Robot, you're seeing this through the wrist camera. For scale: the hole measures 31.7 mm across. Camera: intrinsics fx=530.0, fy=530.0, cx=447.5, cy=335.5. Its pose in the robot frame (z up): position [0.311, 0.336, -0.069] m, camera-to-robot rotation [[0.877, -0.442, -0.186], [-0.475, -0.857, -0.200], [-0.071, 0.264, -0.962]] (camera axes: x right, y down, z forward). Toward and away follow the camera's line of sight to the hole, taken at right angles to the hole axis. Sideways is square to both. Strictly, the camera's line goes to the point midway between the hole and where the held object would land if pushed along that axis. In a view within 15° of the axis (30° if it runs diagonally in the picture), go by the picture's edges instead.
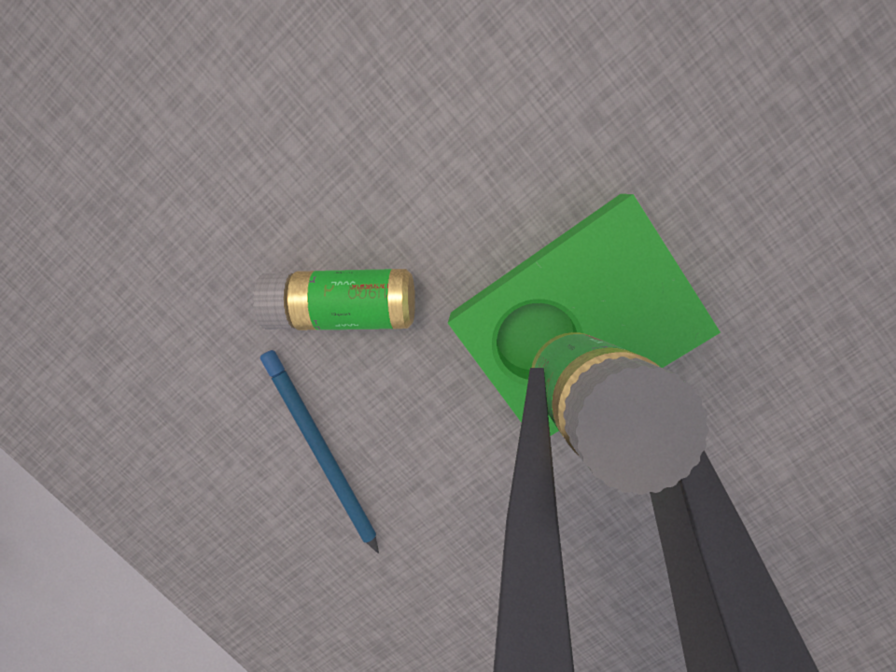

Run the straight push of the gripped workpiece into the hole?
Not yet. Tilt the gripped workpiece's rear end 6 degrees left and 8 degrees farther from the camera, pivoting on its leading end. Shift the gripped workpiece 7 mm left and 5 mm farther from the camera. Then push it straight in.
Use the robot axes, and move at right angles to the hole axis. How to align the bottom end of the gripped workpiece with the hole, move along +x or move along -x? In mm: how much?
-x, 7 mm
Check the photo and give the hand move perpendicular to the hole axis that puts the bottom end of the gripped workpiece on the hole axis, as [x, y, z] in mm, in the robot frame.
[-7.3, -3.9, 0.0]
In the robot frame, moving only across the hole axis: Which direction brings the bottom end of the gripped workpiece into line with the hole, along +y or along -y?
-y
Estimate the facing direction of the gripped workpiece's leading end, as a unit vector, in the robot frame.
[-0.12, -0.13, -0.98]
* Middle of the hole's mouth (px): (537, 344)
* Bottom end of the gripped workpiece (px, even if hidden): (572, 373)
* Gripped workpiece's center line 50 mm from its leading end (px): (624, 416)
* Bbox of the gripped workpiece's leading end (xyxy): [537, 339, 606, 407]
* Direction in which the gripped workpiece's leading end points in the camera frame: [0.03, -0.10, 0.99]
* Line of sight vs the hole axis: 17 degrees
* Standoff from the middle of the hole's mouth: 54 mm
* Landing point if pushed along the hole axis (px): (550, 326)
